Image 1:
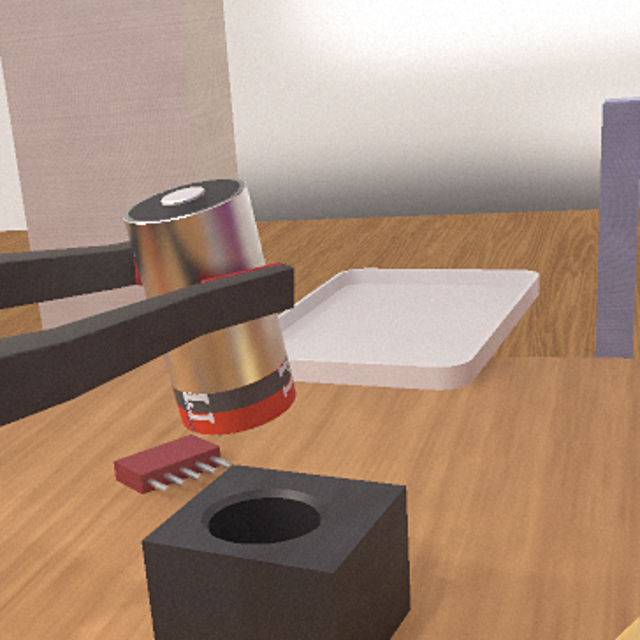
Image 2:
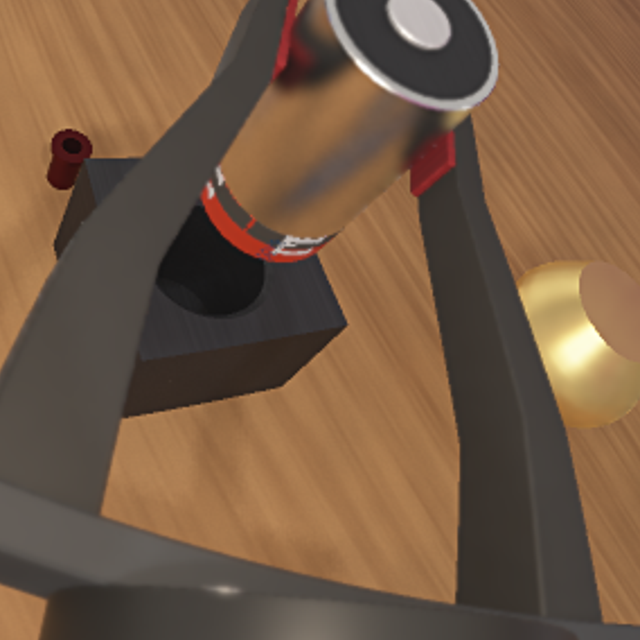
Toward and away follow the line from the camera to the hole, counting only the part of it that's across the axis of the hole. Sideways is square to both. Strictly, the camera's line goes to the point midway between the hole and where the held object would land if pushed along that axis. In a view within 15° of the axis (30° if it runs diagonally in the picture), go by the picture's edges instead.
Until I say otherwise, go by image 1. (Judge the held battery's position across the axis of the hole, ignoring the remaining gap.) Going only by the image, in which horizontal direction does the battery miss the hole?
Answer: Leftward
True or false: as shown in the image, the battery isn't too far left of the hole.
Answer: False
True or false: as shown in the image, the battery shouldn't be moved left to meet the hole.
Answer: True
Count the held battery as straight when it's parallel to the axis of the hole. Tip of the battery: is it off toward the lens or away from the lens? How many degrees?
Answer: Away from the lens, 5°
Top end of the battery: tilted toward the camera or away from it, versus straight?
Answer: Toward
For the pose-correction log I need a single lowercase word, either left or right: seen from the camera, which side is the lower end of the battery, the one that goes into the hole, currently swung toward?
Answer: right
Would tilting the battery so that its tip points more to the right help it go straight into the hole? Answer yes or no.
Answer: no
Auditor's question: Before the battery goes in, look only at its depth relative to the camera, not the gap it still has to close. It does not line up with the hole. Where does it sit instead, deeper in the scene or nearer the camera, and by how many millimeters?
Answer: Nearer the camera, 4.9 mm
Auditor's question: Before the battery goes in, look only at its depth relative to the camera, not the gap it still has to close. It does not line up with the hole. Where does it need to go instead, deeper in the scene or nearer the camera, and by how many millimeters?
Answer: Deeper in the scene, 4.9 mm
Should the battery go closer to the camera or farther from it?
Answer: Farther
